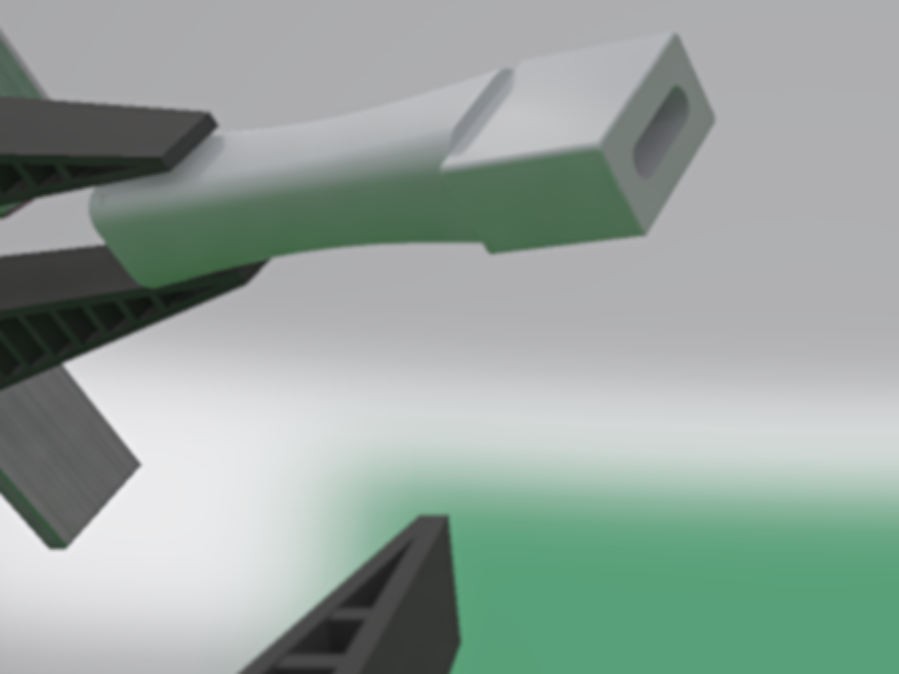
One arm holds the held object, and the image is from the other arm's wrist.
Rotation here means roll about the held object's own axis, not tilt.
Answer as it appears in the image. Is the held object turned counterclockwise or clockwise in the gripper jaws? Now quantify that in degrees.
Counterclockwise, 3 degrees
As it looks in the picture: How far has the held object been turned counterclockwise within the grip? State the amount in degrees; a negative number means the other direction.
+3
